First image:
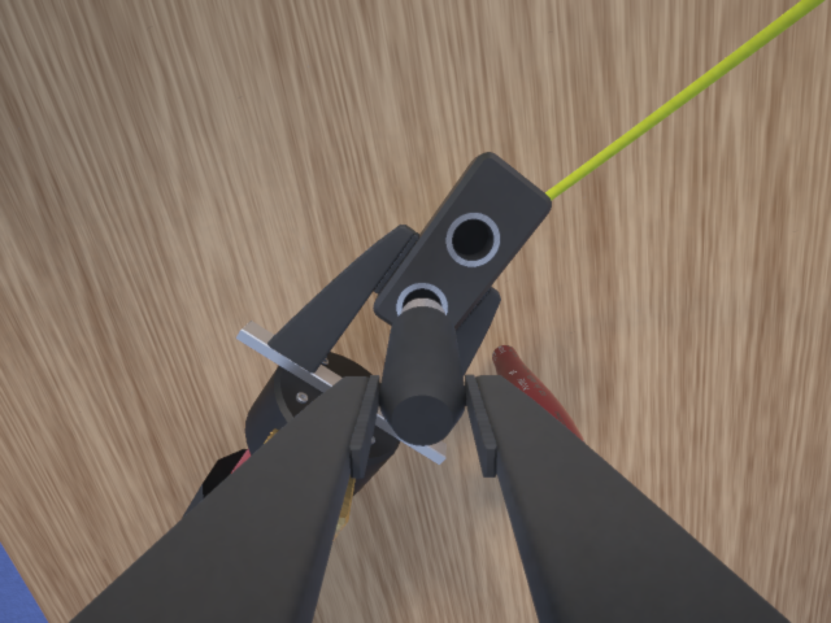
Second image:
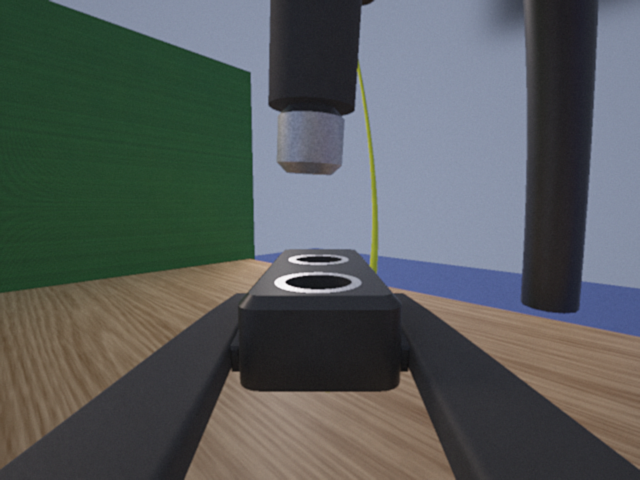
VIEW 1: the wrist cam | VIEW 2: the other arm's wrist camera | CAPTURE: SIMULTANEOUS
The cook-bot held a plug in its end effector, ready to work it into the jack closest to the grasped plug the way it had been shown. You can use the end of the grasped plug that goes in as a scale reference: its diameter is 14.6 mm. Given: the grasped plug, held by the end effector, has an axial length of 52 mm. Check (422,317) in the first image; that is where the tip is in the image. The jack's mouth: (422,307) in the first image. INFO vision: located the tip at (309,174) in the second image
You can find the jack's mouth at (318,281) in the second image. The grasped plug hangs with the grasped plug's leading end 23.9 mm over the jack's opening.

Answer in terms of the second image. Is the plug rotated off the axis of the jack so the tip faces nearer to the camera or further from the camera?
Further
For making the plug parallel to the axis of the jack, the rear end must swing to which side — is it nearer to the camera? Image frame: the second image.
No
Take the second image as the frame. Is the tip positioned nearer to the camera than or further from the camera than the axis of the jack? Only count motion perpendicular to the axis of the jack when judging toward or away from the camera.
Further
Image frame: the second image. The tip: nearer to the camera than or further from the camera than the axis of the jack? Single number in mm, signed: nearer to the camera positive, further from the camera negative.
-3
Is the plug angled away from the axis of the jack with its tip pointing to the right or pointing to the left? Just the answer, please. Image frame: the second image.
Left
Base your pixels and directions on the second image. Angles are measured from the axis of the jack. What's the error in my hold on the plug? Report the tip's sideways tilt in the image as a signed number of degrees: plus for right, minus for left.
-3°
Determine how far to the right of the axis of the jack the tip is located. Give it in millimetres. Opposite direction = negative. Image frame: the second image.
-2
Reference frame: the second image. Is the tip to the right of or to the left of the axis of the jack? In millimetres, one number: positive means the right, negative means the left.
-2
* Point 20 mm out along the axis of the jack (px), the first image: (422,325)
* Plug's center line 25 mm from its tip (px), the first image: (422,355)
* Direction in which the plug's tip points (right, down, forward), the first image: [0.02, -0.38, 0.93]
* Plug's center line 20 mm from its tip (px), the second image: (313,78)
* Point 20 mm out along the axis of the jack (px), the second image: (318,190)
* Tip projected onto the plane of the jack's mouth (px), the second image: (309,278)
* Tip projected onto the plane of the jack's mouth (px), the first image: (422,297)
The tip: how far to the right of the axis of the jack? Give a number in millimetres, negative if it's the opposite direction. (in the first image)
0
